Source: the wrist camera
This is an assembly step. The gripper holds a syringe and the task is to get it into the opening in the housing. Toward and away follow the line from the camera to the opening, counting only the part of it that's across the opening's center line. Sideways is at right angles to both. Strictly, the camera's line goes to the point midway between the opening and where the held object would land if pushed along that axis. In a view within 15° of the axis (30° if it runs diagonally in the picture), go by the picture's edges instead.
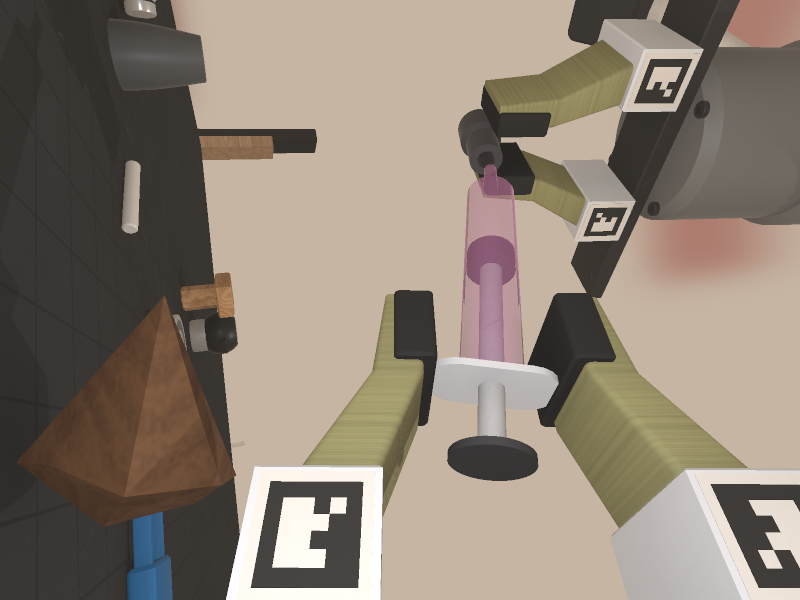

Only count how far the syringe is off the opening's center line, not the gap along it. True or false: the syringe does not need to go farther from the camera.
False
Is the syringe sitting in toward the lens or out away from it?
in
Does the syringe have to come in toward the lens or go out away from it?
out
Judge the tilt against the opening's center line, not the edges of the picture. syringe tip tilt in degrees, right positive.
8
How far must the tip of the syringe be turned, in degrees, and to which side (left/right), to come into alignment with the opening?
8 degrees, left
